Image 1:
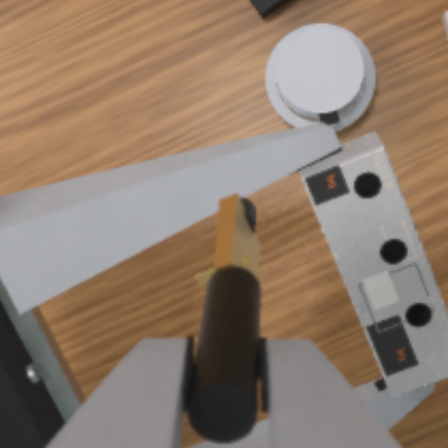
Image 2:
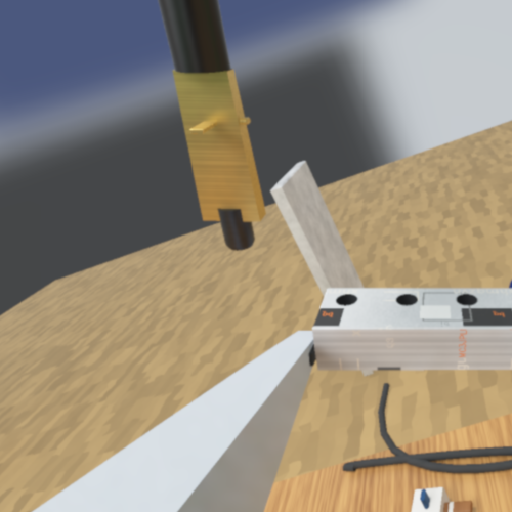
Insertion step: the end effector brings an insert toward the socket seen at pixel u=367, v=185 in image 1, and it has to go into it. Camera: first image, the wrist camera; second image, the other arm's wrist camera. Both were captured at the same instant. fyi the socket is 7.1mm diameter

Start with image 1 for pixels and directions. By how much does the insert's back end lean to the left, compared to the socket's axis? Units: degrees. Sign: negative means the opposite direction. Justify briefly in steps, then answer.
Tip at [241, 209]
50 mm back along its center line: [230, 323]
If it were straight, that would be at [244, 312]
The difference has a component of 16.0 px to the left
At about 6.06 px/mm, that's 16.0 / 6.06 = 2.6 mm
Its back end leans asin(2.6 / 50) = 3° that way, so its tip points to the right
Final answer: +3
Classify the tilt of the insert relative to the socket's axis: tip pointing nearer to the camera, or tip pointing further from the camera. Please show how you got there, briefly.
If it were straight, the insert would be seen about 20° from end-on
It's seen about 22° from end-on
Its back end leans 22 - 20 = 2° further from the camera, so its tip points nearer to the camera
Final answer: Nearer
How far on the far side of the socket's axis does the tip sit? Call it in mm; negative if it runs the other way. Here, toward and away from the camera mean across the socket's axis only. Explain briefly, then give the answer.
Image 1: tip at [241, 209], socket at [367, 185]
Image 2: tip at [241, 244], socket at [346, 299]
Let g be the gap along the axis, d the offset away from image 1's camera, and s the offset to the right in image 1
s ≈ -29.8 mm
In image 1 it looks -6.2 mm out along the axis: 0.34 g + 0.92 d + 0.18 s = -6.2
In image 2 it looks 15.5 mm out along the axis: 0.84 g - 0.19 d + 0.51 s = 15.5
Solving: g = 33.5 mm, d = -13.3 mm
Final answer: -13.3
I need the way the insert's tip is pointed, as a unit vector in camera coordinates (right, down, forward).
[0.04, -0.31, 0.95]
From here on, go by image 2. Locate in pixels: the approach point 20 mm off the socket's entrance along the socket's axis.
[341, 244]
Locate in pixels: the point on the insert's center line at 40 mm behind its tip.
[201, 60]
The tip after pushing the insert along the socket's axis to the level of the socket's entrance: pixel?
[264, 356]
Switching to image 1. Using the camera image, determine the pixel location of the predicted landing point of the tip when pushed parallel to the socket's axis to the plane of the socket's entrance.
[240, 164]
